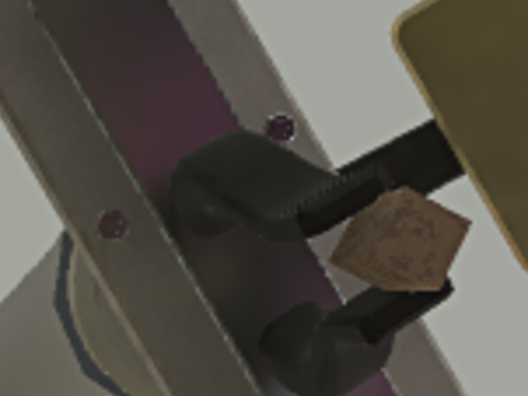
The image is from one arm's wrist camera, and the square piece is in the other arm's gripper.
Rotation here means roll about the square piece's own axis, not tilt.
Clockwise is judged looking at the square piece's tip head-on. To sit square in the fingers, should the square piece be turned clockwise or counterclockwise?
Clockwise

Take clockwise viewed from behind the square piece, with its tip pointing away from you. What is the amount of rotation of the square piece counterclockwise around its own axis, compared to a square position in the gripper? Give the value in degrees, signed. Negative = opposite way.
-32

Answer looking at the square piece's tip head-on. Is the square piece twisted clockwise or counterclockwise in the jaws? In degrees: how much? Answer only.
32° counterclockwise

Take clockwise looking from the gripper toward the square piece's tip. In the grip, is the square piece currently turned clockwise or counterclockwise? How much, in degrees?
32° clockwise

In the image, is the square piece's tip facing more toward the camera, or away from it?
Toward
